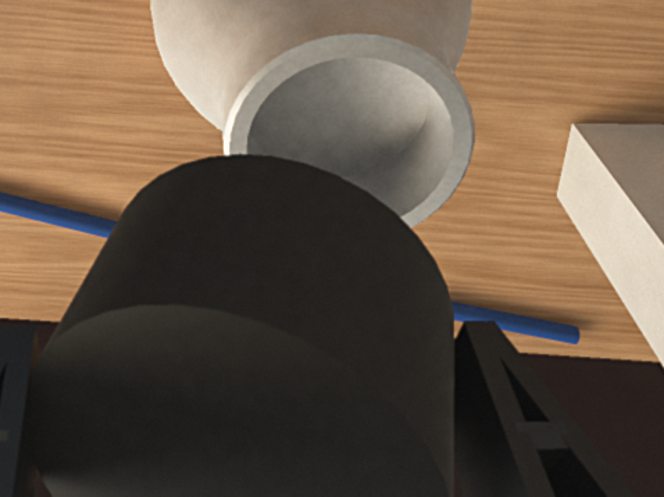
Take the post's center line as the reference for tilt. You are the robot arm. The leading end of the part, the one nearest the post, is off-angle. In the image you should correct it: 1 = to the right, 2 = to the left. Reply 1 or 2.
2
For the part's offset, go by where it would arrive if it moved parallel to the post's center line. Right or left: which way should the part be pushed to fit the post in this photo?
It should be pushed to the right.
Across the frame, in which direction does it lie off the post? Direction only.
left
